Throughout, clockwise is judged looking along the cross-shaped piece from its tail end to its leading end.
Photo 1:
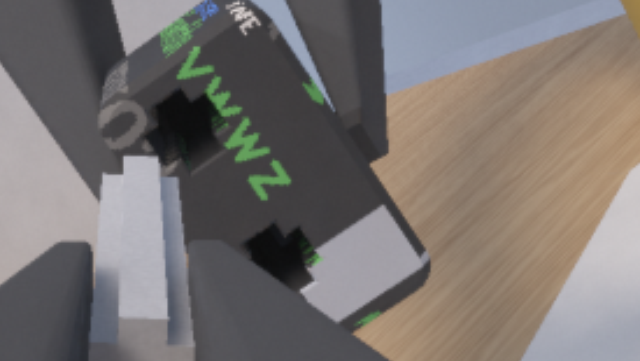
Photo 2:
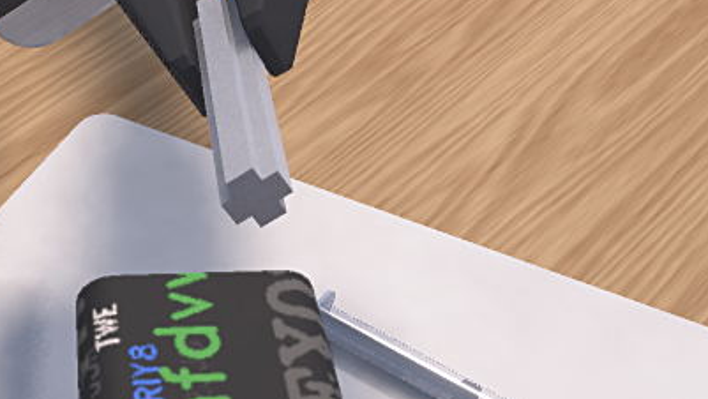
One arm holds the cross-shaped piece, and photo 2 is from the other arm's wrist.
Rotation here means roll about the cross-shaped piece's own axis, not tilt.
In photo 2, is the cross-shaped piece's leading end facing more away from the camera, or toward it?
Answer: toward
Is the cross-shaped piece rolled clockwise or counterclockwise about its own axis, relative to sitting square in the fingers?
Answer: clockwise
